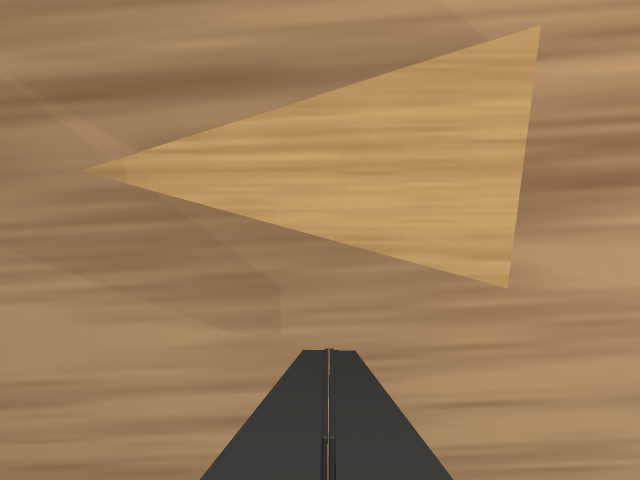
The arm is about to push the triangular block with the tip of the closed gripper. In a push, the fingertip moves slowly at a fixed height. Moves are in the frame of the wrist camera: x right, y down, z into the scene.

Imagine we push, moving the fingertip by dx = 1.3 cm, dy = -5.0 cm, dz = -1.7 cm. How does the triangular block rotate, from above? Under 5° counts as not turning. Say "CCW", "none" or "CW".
CCW
